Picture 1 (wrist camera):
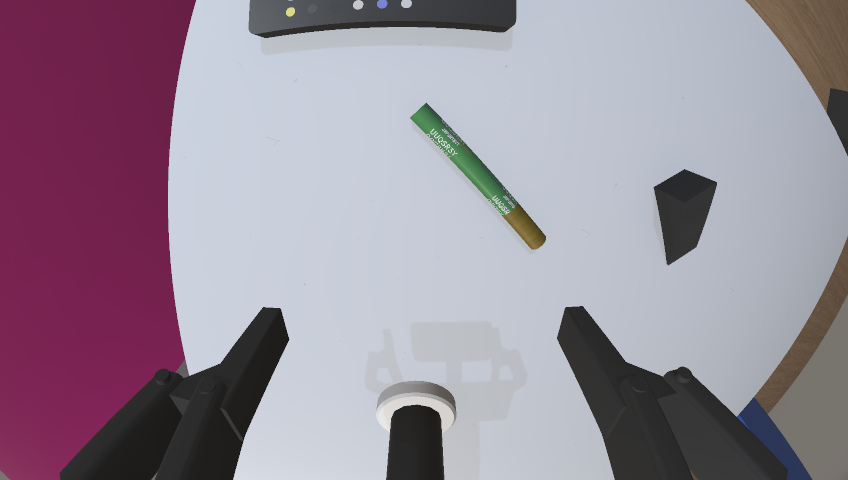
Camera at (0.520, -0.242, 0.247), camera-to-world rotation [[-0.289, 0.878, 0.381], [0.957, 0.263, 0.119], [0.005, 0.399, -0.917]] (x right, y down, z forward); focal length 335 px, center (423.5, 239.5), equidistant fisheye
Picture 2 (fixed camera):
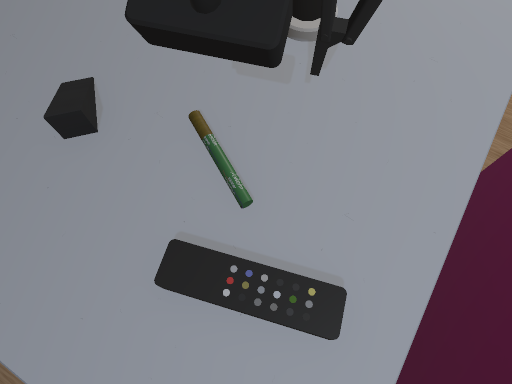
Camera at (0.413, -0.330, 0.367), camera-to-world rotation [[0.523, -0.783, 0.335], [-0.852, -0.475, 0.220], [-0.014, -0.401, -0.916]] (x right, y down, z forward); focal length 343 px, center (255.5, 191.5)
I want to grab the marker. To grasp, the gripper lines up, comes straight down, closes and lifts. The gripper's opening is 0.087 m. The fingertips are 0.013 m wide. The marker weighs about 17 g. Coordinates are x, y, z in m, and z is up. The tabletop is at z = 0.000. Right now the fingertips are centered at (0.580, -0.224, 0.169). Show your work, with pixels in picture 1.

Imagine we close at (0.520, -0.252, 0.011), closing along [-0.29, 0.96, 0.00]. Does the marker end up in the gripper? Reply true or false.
Open fingertips: (346, 102) and (471, 100)
Their height above the table: 0.011 m
Way in: clear.
The fingers overlap it by 0.005 m from their tips.
They only catch its edge, so the first finger pushes it aside.
Answer: false
